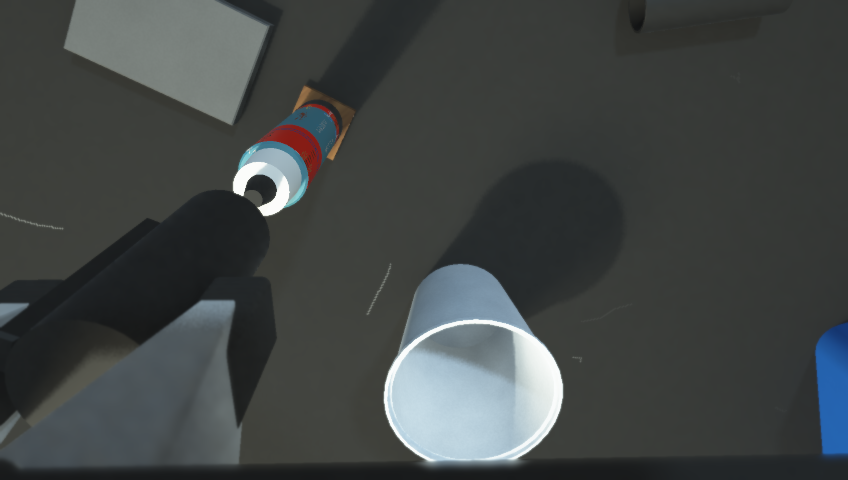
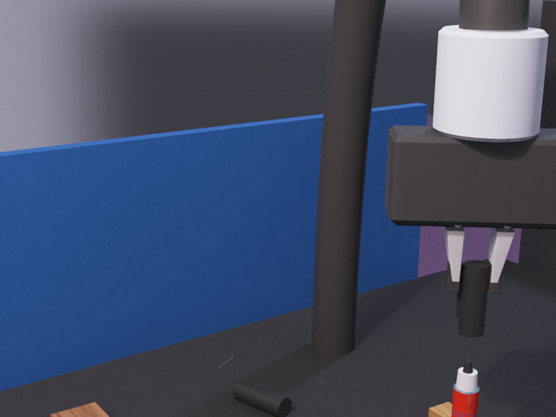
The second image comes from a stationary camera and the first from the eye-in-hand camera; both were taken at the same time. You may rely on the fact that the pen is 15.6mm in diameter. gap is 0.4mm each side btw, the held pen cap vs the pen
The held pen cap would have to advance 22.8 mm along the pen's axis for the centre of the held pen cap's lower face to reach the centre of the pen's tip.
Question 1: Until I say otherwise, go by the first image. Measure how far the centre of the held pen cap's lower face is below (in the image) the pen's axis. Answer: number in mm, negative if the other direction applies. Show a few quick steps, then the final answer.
Leading end at x=223, y=233, pen at x=252, y=199
Gap along the axis ≈ 22.8 mm
Pushed straight on, it lands at x=252, y=200
Its miss has a component of 1.1 px toward the bottom of the picture
Scale that way ≈ 4.02 px/mm
Offset = 1.1 / 4.02 = 0.3 mm
Final answer: 0.3
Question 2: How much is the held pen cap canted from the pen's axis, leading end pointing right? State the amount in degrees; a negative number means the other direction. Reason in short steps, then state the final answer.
Leading end at x=223, y=233
30 mm back along its center line: x=164, y=301
If it were straight, that would be at x=164, y=301
The difference has a component of 0.2 px left
At about 6.49 px/mm, that's 0.2 / 6.49 = 0.0 mm
Its rear end leans asin(0.0 / 30) = 0° that way
Final answer: 0
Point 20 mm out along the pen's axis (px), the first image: x=227, y=227
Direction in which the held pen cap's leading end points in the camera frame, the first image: [-0.01, -0.36, 0.93]
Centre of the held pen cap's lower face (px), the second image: x=470, y=332
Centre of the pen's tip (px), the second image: x=468, y=360
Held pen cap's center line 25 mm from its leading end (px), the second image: x=473, y=300
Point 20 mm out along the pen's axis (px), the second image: x=470, y=336
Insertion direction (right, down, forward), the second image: [-0.01, 0.96, 0.28]
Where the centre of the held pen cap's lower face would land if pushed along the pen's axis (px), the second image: x=468, y=361
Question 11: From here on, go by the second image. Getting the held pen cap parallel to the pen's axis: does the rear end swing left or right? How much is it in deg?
0 deg
